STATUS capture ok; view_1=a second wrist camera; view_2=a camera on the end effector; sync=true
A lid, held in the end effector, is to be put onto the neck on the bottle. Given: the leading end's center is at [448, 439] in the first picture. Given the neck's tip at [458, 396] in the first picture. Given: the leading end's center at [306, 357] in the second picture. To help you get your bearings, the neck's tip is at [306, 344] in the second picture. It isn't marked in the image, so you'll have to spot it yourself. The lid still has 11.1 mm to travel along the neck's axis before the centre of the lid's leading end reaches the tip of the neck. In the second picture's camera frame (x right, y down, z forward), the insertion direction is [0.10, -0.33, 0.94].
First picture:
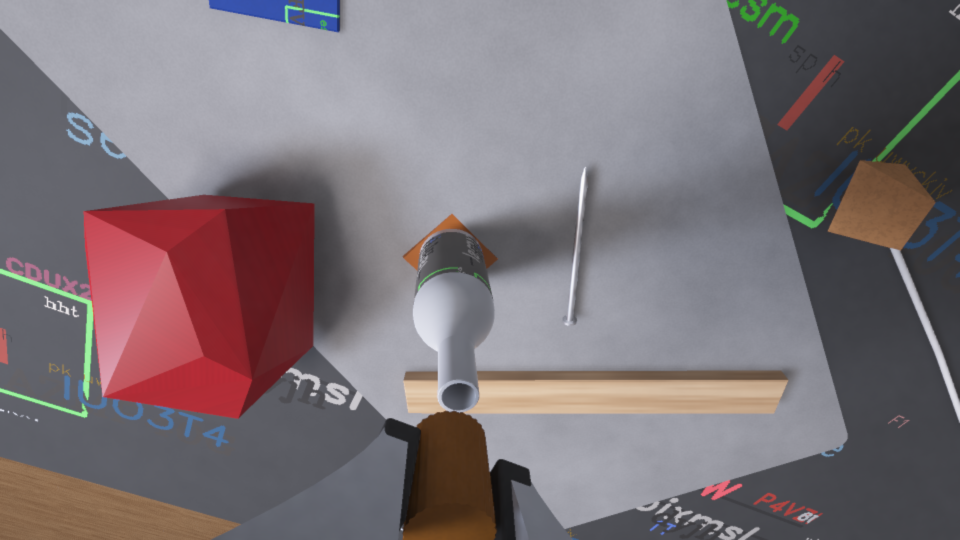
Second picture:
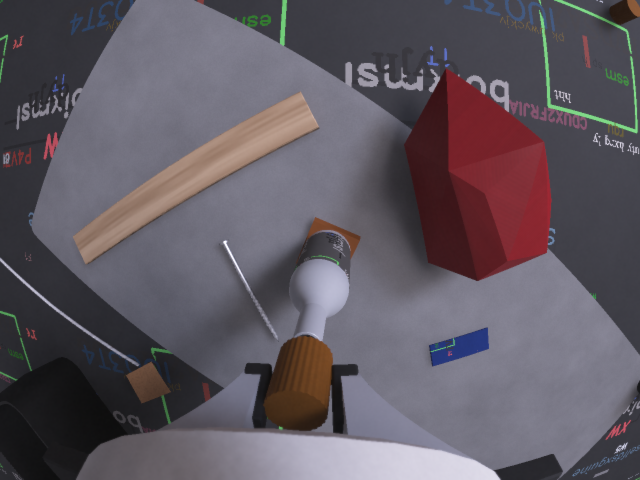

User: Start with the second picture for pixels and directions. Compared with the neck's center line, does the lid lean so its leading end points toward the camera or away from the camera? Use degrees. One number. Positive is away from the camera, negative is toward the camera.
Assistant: 0

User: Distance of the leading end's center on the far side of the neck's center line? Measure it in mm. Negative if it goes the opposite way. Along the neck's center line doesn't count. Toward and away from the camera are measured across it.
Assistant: -3.6

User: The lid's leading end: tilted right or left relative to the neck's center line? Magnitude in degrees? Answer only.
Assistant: left, 1°

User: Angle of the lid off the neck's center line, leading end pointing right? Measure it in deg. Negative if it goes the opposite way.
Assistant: -1
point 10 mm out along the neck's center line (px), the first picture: [460, 427]
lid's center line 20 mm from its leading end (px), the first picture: [449, 522]
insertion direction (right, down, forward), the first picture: [-0.08, -0.41, 0.91]
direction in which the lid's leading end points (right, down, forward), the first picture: [-0.07, -0.40, 0.91]
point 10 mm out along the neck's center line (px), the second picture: [302, 363]
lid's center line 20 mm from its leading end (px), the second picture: [296, 405]
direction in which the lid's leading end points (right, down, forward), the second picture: [0.09, -0.34, 0.94]
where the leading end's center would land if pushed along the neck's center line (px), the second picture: [310, 336]
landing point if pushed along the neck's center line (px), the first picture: [447, 405]

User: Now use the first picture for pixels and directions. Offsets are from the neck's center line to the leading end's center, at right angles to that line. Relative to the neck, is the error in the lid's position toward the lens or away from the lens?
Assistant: Away from the lens

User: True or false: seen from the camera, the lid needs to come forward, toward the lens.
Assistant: True
